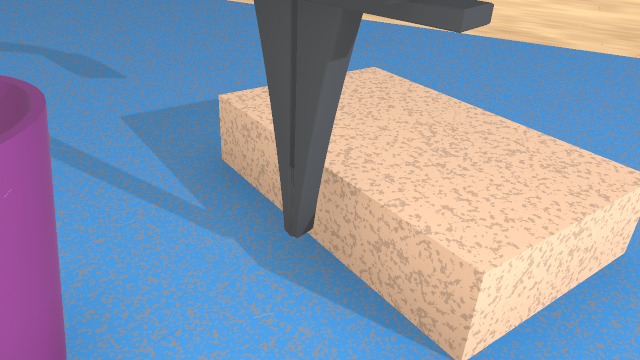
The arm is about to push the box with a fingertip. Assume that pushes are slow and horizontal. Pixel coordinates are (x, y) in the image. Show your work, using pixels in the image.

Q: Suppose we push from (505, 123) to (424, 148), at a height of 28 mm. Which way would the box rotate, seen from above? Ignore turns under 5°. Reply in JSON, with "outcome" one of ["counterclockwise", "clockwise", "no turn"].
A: Center of mass: (403, 166)
The line of the push goes through the center of mass.
That leaves almost no lever to turn it.
Answer: {"outcome": "no turn"}
